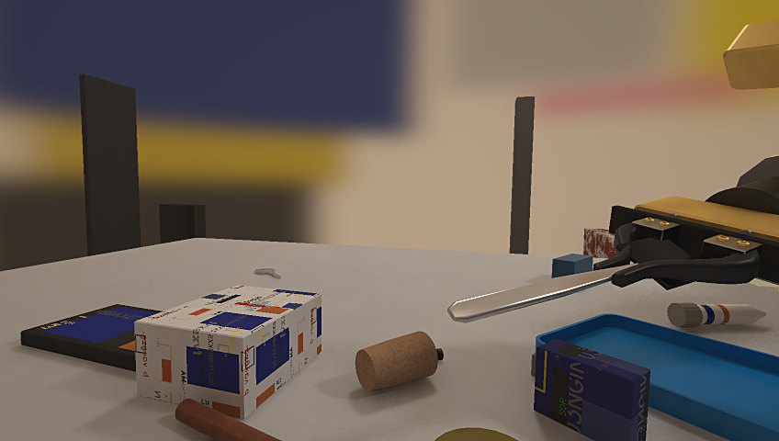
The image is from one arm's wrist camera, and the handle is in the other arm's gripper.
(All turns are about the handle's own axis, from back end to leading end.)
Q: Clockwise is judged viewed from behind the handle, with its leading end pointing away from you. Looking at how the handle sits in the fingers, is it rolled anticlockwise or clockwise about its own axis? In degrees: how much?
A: 23° anticlockwise
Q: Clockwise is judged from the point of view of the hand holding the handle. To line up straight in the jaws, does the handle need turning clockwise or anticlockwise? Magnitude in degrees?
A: 23° clockwise
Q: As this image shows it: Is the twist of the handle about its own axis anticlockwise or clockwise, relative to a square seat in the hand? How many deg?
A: 23° clockwise
